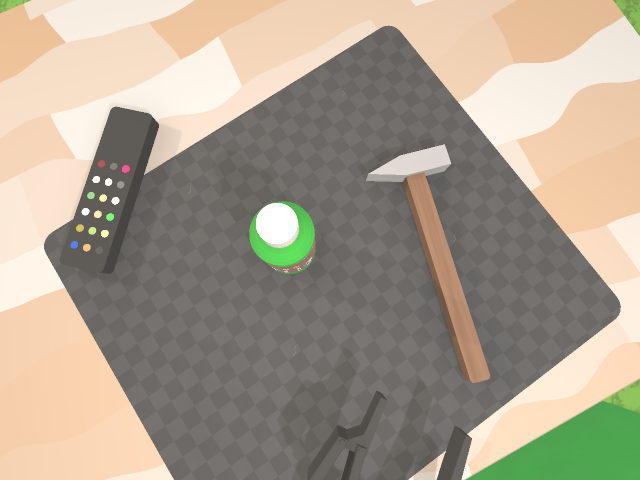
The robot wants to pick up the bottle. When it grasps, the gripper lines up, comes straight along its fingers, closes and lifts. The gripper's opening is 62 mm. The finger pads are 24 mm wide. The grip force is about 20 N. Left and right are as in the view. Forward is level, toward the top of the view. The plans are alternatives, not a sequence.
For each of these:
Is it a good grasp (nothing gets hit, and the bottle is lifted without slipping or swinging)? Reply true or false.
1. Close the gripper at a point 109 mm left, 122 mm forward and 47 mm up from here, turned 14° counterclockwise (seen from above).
false
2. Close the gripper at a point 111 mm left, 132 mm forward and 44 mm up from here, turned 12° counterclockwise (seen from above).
true
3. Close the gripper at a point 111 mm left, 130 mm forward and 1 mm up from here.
true
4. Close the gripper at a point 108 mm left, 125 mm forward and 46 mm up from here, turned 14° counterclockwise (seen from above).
false
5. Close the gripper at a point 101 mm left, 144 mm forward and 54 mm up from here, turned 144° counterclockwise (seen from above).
false
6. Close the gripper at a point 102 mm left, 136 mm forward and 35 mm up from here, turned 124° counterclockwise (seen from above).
true
